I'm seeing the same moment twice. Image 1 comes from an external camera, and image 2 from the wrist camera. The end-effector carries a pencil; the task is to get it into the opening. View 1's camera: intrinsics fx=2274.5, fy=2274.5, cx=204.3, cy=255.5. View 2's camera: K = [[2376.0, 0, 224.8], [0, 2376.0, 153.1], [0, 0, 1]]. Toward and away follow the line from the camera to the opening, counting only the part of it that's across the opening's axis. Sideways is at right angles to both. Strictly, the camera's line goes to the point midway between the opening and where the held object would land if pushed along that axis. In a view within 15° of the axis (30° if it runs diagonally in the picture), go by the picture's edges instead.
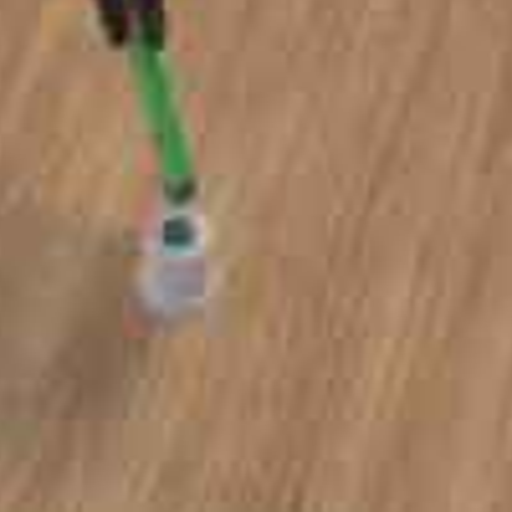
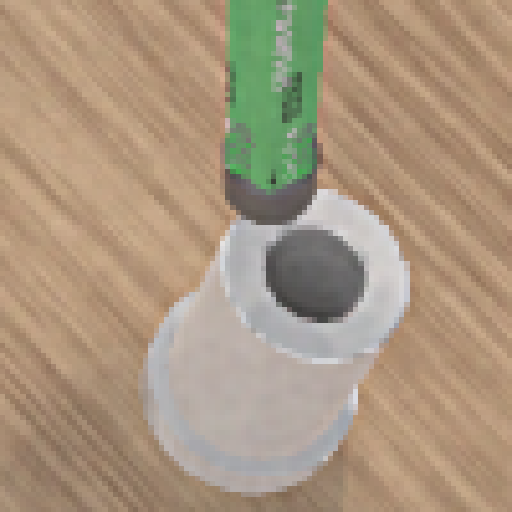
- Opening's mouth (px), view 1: (178, 232)
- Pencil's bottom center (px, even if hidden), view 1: (182, 195)
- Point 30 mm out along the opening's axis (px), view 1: (179, 177)
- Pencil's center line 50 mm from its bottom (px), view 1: (151, 76)
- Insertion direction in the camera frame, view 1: [-0.02, 0.51, 0.86]
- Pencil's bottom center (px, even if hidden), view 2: (269, 186)
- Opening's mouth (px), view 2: (317, 271)
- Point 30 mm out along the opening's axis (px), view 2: (403, 126)
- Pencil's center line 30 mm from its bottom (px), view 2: (275, 43)
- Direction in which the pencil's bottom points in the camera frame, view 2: [0.00, 0.42, 0.91]
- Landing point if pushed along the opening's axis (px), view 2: (252, 220)
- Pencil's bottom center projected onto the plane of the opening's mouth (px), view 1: (182, 208)
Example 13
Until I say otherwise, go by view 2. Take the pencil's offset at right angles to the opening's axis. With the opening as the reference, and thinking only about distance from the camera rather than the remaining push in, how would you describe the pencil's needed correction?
Closer to the camera
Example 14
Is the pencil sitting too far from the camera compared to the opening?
Yes
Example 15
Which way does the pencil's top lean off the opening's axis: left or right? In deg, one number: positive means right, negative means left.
-10
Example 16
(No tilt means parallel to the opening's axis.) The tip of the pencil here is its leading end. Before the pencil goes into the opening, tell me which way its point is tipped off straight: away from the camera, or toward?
Away
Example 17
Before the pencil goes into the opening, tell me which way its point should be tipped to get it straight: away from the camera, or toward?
Toward
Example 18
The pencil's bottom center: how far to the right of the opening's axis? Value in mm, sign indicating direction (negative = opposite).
-8.2
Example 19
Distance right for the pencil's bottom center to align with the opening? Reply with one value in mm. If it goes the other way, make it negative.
8.2
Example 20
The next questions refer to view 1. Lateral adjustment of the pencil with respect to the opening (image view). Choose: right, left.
Left
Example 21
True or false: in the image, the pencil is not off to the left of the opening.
True
